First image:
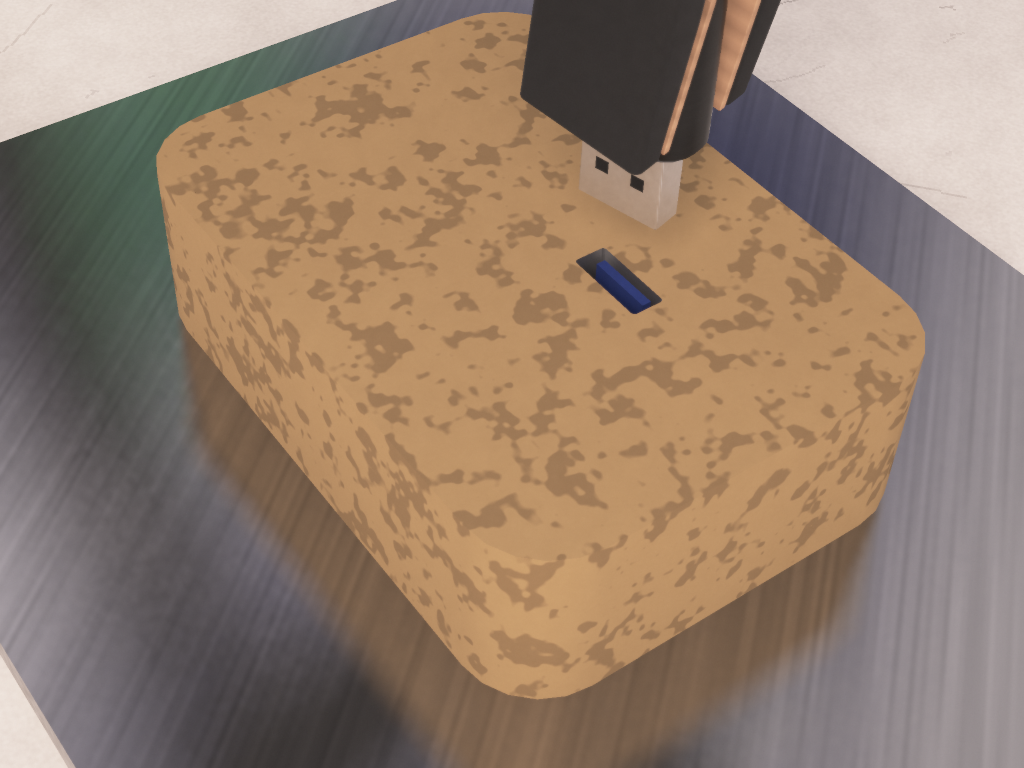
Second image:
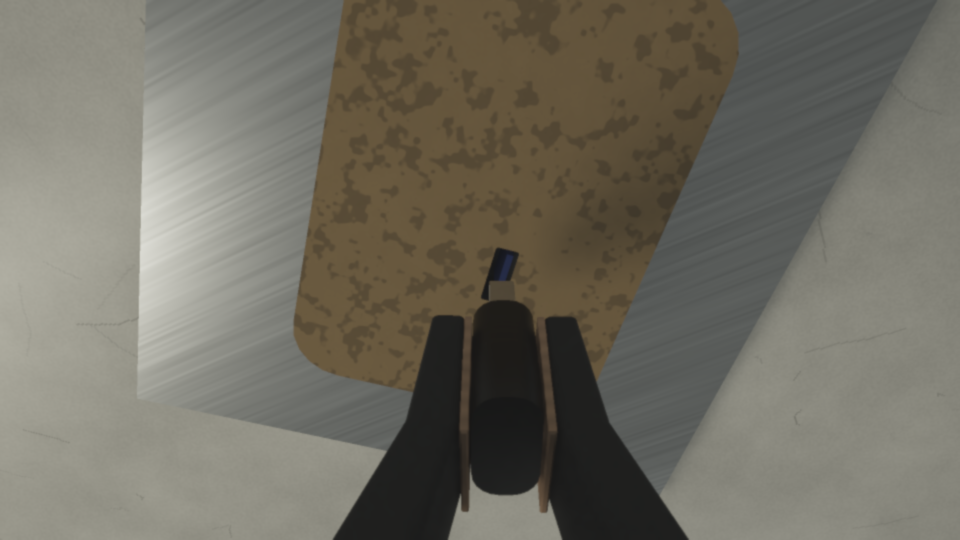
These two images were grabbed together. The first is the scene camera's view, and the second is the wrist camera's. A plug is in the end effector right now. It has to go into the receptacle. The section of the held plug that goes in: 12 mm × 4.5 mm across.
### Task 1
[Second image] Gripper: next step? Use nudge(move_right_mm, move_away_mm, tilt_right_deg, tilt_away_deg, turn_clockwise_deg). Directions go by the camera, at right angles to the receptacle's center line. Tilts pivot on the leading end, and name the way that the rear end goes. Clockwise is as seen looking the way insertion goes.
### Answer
nudge(0.0, 0.0, 0, 0, 15)

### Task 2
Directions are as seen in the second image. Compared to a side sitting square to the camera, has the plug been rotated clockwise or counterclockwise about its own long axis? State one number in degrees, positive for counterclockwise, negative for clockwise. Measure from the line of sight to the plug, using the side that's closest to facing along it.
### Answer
-3.2
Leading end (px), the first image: x=626, y=202
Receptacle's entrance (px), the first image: x=618, y=280
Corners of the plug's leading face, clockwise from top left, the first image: x=577, y=190, x=599, y=173, x=677, y=214, x=655, y=232
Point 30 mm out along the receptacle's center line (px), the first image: x=638, y=88
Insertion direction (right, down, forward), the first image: [-0.03, 0.70, 0.72]
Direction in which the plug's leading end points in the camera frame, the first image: [-0.03, 0.70, 0.72]
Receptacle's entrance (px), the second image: x=499, y=276
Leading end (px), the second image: x=500, y=308
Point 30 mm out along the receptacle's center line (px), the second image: x=503, y=361
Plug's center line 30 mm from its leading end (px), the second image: x=505, y=415
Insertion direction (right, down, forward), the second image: [0.01, -0.45, 0.89]
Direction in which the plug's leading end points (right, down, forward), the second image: [0.01, -0.45, 0.89]
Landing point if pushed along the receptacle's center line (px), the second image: x=499, y=276
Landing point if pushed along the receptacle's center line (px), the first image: x=618, y=280
